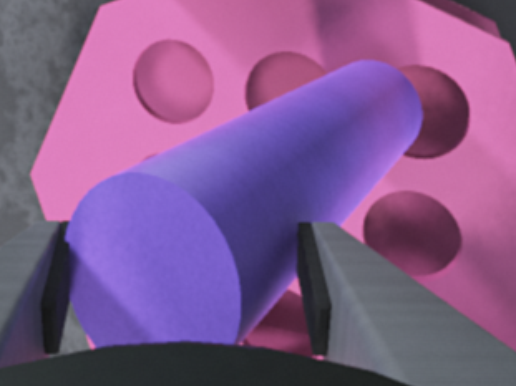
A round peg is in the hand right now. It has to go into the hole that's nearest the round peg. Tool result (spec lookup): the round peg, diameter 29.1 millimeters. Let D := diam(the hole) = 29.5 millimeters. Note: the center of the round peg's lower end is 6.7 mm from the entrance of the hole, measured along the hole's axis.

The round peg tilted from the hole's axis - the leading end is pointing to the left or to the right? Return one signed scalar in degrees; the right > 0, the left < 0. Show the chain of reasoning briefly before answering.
Leading end at [371, 108]
50 mm back along its center line: [319, 147]
If it were straight, that would be at [361, 175]
The difference has a component of 43.5 px to the left
At about 4.38 px/mm, that's 43.5 / 4.38 = 9.9 mm
Its tail end leans asin(9.9 / 50) = 11° that way, so its leading end points to the right
Answer: 11
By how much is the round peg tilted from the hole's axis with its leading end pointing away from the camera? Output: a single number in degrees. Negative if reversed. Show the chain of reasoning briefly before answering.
Leading end at [371, 108]
50 mm back along its center line: [319, 147]
If it were straight, that would be at [361, 175]
The difference has a component of 19.1 px nearer to the camera
At about 4.11 px/mm, that's 19.1 / 4.11 = 4.6 mm
Its tail end leans asin(4.6 / 50) = 5° that way, so its leading end points further from the camera
Answer: 5
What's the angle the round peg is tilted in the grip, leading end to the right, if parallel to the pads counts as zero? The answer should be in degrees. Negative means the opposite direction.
29
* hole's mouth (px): [418, 112]
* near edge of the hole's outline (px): [421, 65]
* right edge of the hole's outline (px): [470, 118]
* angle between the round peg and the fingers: 34 degrees
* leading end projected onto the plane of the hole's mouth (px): [372, 102]
